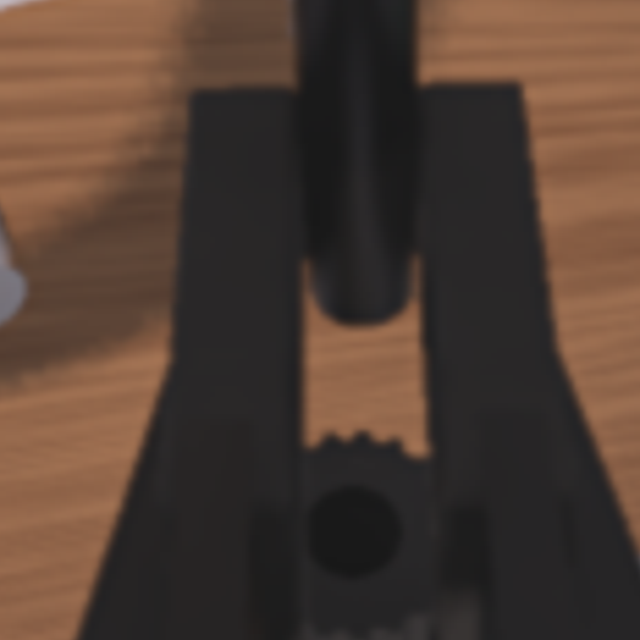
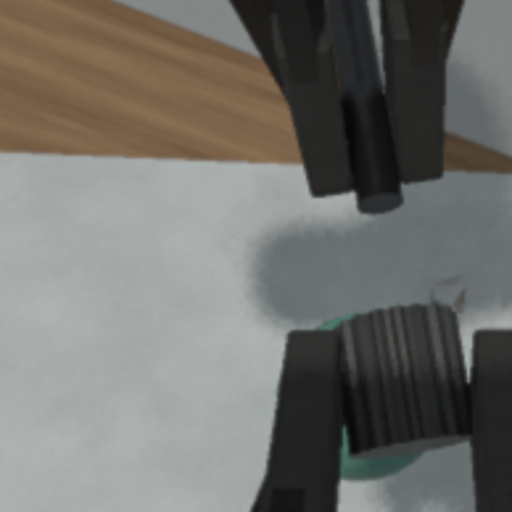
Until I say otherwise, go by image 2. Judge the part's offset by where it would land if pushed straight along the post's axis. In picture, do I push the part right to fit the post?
Yes
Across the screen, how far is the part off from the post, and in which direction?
1.1 mm to the left
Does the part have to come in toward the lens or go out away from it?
out
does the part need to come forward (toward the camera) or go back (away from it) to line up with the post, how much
back, 9.7 mm
